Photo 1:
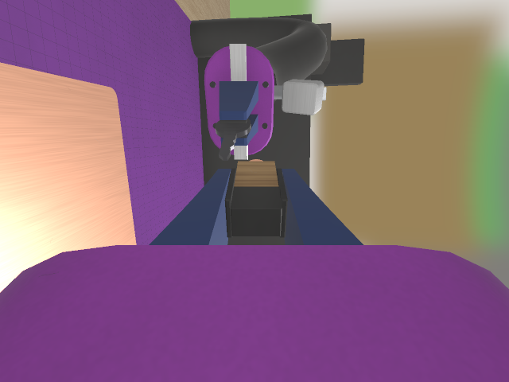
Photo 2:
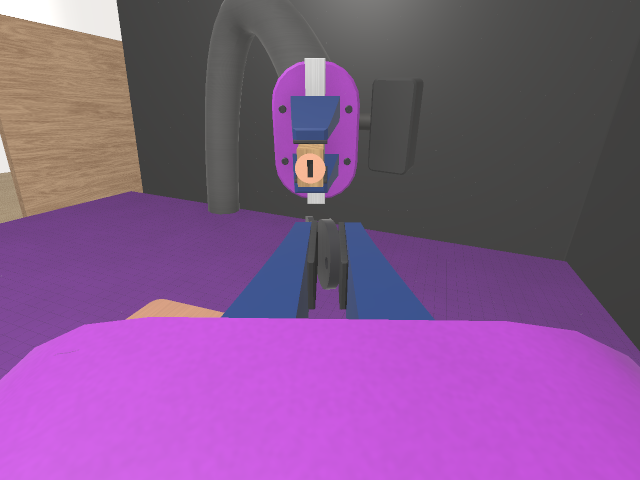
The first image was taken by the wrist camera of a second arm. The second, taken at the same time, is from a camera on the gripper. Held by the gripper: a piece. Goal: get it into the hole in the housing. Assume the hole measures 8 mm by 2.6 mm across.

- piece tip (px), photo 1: [225, 159]
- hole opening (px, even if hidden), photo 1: [256, 172]
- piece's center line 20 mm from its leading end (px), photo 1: [230, 139]
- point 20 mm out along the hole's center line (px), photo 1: [256, 157]
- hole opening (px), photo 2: [310, 168]
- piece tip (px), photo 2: [308, 218]
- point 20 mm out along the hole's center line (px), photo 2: [307, 182]
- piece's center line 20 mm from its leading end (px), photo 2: [317, 236]
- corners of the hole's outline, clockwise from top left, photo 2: [307, 159], [313, 159], [313, 177], [307, 177]
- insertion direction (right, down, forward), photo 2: [0.02, -0.44, 0.90]
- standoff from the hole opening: 17.7 mm
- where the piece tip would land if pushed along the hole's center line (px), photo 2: [310, 203]
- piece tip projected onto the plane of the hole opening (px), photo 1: [221, 173]

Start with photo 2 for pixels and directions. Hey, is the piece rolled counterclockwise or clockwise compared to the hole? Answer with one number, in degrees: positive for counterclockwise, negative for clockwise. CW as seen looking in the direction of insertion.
-3

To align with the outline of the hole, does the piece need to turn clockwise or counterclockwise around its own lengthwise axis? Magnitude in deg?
3° counterclockwise

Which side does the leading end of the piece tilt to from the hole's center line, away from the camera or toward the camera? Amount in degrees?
6° away

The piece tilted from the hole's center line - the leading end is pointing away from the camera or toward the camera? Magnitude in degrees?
6° away

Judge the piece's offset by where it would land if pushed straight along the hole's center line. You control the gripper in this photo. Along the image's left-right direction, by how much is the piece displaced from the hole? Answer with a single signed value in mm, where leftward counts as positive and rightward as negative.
-2.6 mm

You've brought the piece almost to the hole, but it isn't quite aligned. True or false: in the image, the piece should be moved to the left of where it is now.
True

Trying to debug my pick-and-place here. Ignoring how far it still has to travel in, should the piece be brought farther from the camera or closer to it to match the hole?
Closer

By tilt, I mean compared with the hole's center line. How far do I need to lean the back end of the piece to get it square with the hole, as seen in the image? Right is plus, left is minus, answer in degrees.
-13°

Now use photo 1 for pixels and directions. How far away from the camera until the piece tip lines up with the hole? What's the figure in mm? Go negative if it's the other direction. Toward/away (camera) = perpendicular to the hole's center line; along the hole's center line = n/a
-2.7

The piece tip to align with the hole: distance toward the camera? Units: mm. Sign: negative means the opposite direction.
2.7
